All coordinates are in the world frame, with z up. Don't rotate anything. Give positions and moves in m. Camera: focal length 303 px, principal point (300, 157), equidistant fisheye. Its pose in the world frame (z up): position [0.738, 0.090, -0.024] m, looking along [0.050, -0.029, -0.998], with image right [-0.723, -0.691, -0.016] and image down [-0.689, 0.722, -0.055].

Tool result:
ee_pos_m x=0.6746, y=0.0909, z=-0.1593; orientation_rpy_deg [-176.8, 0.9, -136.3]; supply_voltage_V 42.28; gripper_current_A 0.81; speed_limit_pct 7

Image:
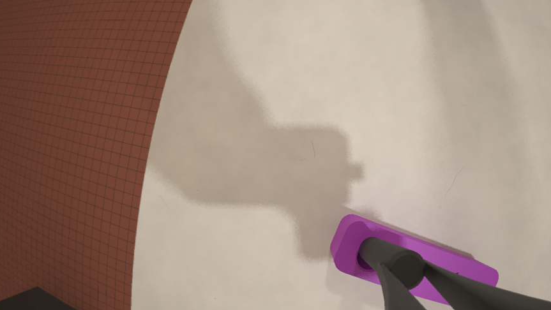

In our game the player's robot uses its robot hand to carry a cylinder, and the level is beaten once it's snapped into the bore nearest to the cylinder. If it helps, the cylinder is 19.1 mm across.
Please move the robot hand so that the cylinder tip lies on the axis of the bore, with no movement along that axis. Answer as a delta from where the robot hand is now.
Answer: x=-0.0048, y=0.0051, z=0.0000
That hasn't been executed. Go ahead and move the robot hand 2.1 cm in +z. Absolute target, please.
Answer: x=0.6746, y=0.0909, z=-0.1383
